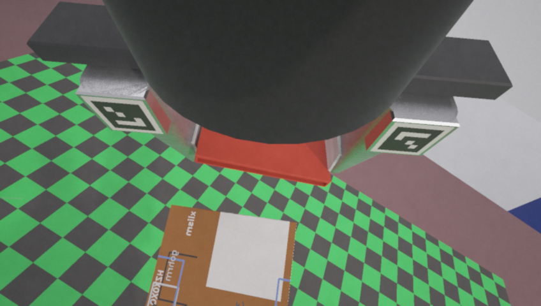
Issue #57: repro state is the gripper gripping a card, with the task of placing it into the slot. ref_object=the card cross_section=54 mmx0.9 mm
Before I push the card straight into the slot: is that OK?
Not yet. Swing the card's rear end 5° right and 20° to the near side, pivoting on its tip. Roll it 26° clockwise, as seen from its rear end. Move the card 13.3 mm right and 10.8 mm to the near side. Then guide it straight in.
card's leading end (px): [231, 213]
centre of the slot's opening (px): [266, 173]
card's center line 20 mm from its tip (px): [221, 265]
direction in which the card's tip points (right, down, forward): [0.14, -0.95, 0.28]
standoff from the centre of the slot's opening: 13.8 mm
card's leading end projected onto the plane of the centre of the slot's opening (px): [234, 183]
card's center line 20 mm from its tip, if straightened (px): [225, 265]
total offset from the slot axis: 17.1 mm
